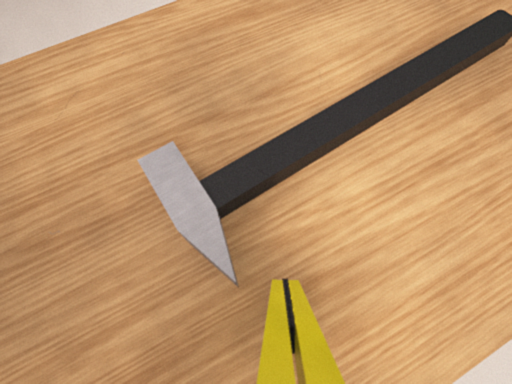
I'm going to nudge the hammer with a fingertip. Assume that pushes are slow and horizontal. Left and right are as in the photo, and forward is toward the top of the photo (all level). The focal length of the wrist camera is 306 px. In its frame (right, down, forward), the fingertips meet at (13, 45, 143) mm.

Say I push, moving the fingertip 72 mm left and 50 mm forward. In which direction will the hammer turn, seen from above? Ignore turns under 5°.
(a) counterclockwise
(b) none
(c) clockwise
c

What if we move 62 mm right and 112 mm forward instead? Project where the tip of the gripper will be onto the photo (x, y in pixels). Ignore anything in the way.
(379, 98)

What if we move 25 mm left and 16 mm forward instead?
(232, 256)
